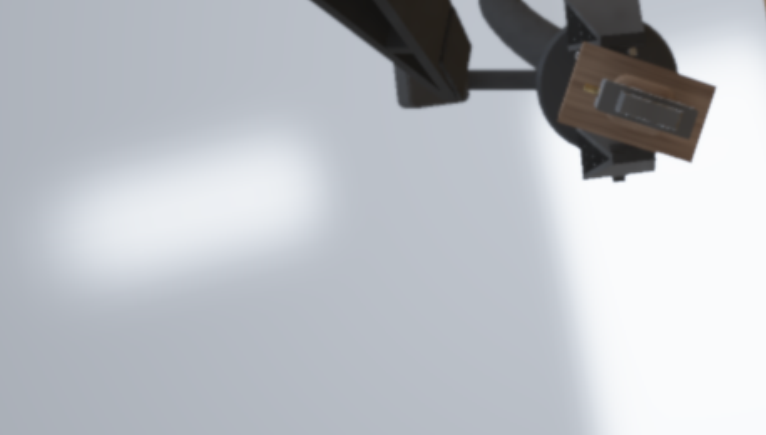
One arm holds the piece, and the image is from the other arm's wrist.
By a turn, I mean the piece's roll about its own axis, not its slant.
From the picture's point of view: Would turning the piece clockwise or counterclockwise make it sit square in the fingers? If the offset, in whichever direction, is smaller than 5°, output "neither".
counterclockwise
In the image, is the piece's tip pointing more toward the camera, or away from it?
toward
